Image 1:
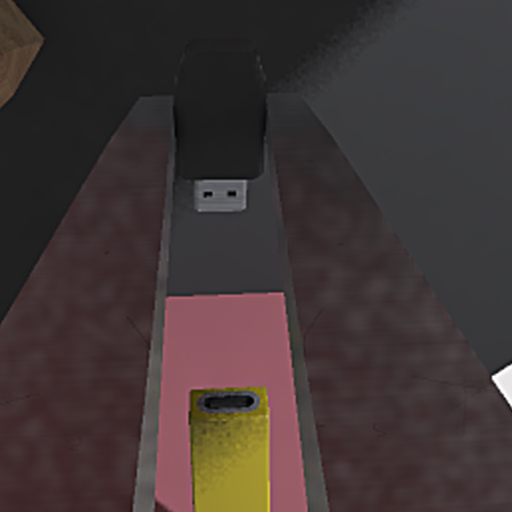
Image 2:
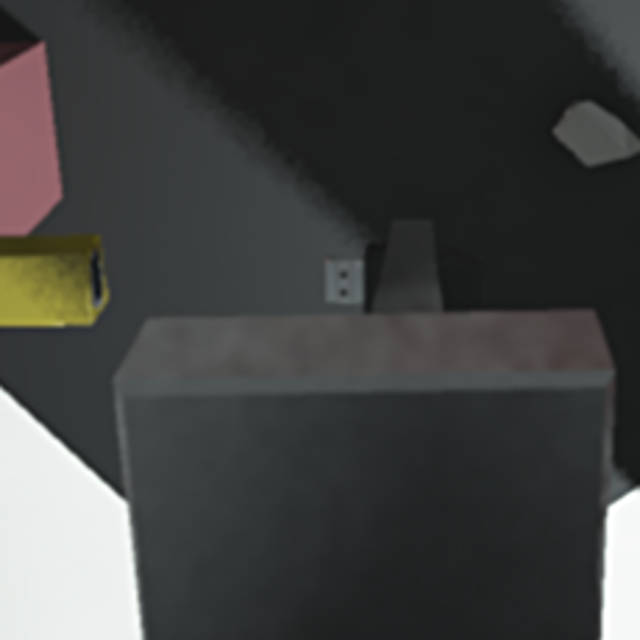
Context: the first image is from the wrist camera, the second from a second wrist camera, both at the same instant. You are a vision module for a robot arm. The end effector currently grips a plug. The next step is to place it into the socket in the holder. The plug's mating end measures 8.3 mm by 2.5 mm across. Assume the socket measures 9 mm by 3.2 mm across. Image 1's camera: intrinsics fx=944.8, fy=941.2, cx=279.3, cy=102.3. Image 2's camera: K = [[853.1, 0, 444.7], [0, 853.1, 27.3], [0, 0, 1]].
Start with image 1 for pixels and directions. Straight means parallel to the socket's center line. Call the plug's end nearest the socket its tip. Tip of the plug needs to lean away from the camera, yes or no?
No

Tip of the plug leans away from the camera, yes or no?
Yes

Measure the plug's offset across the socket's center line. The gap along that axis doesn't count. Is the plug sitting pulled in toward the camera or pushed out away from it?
Pulled in toward the camera, 3.0 mm.

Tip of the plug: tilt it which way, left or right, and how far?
1.7° to the right

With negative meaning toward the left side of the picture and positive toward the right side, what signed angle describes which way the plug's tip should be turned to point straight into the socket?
+1.7°

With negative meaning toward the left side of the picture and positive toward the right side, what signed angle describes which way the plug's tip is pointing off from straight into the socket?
-1.7°
